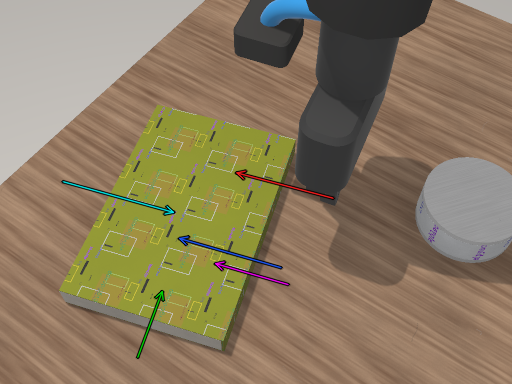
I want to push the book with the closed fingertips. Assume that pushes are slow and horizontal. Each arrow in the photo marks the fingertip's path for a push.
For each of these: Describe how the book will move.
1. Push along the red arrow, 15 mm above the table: It slides, and turns counterclockwise by about 15° (seen from above).
